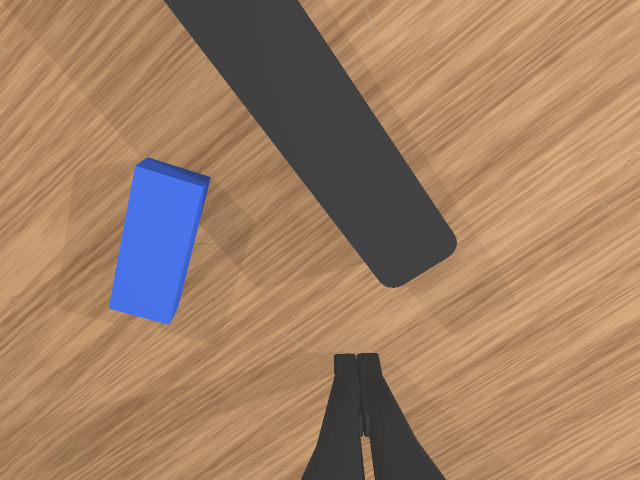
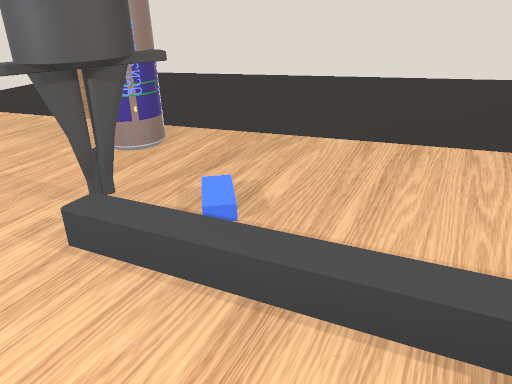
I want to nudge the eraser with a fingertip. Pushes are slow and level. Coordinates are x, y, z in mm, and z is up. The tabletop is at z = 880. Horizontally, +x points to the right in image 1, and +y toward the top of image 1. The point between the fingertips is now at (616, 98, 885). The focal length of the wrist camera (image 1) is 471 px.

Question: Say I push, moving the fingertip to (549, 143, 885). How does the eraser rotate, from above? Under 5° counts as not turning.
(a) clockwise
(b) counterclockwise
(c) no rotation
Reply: a

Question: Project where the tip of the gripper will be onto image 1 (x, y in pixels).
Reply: (152, 246)
